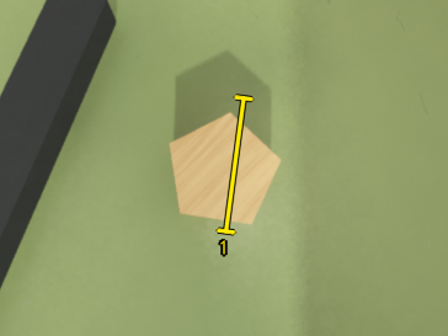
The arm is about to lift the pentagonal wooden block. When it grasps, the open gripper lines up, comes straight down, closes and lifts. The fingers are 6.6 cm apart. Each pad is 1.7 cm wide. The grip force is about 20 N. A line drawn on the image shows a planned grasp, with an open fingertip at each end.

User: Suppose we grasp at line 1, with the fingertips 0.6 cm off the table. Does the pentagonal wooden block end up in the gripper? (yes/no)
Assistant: yes
